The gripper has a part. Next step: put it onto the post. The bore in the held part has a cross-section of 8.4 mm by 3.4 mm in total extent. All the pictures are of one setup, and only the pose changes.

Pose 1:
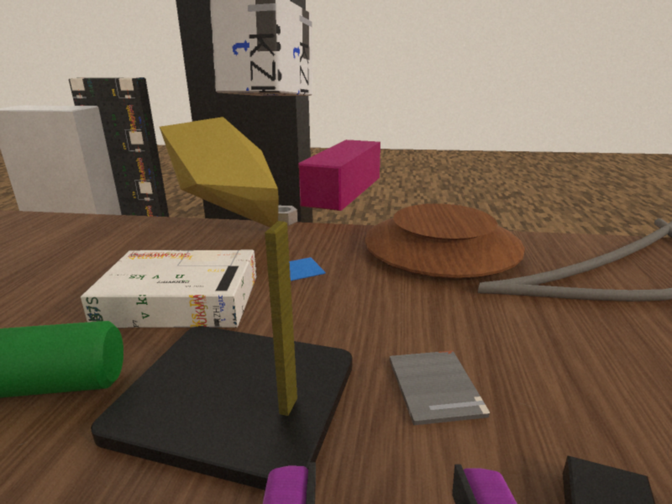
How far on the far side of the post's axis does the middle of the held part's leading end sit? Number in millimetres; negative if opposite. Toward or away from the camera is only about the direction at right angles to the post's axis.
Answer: 0
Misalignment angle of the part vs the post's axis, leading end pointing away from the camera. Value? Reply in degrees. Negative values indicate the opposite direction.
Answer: -7
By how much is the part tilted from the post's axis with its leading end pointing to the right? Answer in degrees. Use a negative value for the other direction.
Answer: -2
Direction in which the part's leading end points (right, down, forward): [-0.01, 0.95, 0.30]

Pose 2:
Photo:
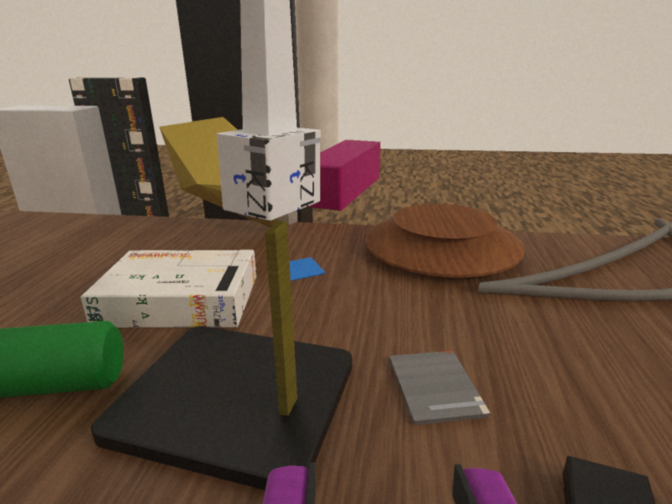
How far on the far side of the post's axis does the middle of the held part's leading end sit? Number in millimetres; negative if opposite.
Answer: -2
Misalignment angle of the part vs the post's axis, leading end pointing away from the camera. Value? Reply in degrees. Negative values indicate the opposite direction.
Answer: -1
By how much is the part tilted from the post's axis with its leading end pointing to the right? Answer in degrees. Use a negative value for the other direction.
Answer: -2
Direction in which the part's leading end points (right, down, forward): [-0.02, 0.92, 0.38]

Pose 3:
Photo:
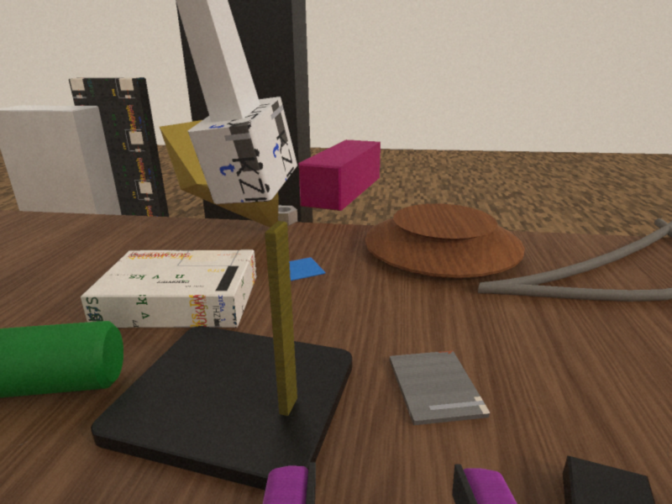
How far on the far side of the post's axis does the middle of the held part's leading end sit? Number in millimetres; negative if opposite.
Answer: 2
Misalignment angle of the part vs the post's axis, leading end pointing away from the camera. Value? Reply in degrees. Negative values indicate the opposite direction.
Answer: 7
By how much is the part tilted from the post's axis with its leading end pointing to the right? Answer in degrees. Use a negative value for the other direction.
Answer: 11
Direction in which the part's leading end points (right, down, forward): [0.18, 0.83, 0.53]
